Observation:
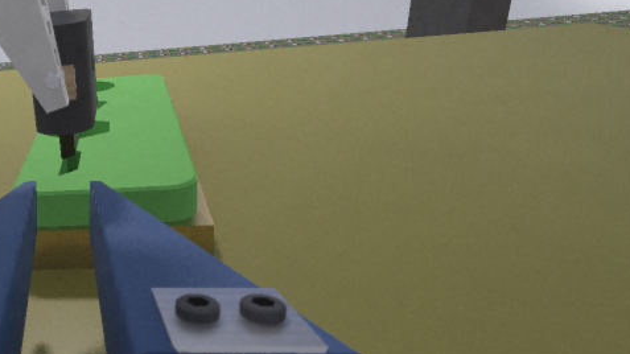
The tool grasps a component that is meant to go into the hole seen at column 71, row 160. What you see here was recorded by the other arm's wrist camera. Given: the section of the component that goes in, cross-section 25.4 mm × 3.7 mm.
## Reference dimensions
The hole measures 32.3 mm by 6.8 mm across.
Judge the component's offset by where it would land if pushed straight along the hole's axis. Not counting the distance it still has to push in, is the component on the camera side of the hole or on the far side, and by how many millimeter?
On the camera side, 46 mm.
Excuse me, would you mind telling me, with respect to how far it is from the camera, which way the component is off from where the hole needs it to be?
Too near the camera
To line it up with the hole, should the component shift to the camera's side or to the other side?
the other side
